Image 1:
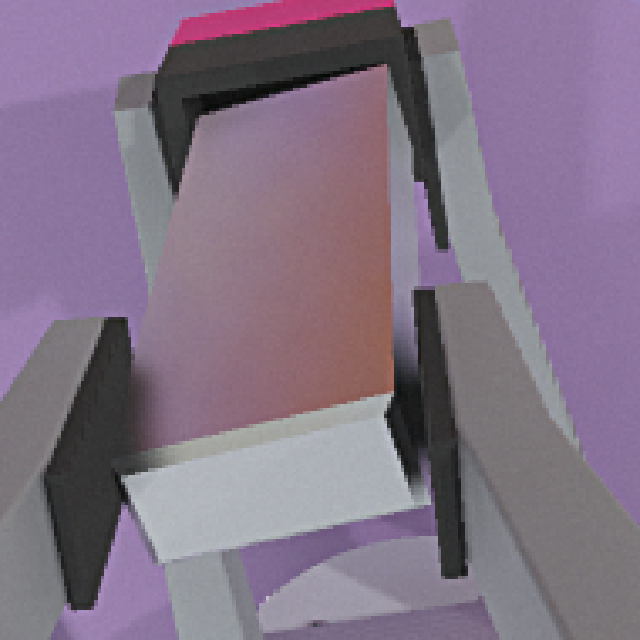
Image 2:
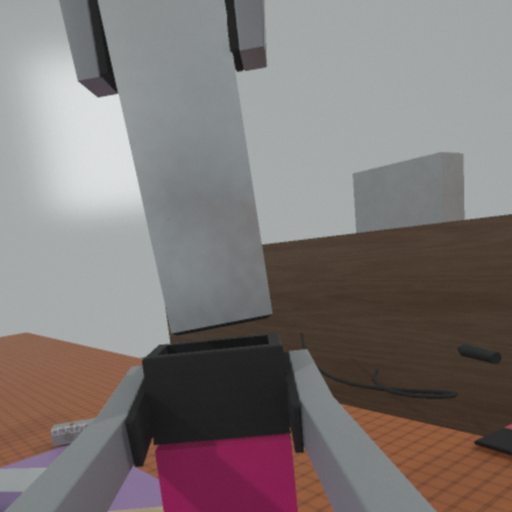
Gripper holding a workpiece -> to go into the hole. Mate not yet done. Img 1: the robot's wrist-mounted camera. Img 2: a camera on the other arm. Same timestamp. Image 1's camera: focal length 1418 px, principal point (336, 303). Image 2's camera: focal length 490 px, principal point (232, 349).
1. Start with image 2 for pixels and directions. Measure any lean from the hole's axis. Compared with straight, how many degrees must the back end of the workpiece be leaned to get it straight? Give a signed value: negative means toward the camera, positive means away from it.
+7°
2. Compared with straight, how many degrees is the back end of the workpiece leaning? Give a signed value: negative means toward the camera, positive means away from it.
-7°
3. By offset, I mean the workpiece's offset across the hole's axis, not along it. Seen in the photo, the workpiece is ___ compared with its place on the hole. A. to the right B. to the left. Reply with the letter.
A
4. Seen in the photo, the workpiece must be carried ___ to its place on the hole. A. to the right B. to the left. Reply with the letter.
B
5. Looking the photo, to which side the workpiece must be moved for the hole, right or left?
Left
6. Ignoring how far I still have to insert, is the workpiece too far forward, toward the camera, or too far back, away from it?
It's too far back.
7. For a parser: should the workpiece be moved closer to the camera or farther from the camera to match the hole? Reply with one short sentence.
It should be moved closer to the camera.
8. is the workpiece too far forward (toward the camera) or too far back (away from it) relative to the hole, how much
too far back, 1.3 mm
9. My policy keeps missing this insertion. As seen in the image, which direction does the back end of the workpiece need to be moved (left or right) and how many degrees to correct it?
Right, 4 degrees
